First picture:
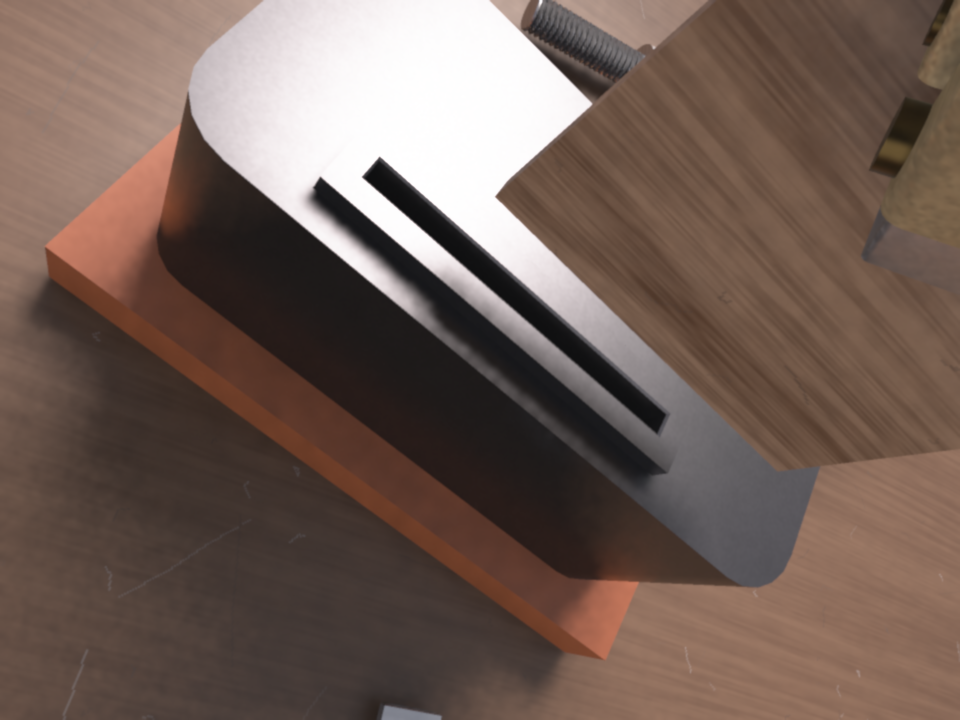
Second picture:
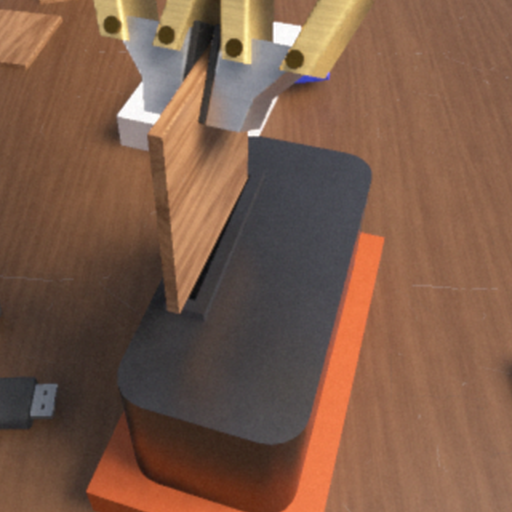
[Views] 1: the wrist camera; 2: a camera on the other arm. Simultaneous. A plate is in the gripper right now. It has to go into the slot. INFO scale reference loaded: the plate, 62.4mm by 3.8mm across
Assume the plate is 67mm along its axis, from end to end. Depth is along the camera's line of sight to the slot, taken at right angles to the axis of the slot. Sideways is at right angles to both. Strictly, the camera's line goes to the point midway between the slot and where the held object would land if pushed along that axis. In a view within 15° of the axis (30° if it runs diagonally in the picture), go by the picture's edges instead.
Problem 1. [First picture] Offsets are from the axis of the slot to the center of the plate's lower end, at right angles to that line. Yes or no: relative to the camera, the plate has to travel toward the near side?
Yes
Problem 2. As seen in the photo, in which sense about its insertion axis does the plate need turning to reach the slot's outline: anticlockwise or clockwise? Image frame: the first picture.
anticlockwise
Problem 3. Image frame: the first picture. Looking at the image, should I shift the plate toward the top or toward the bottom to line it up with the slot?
Shift it toward the top of the image.
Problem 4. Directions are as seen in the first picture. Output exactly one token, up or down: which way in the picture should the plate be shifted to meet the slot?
up
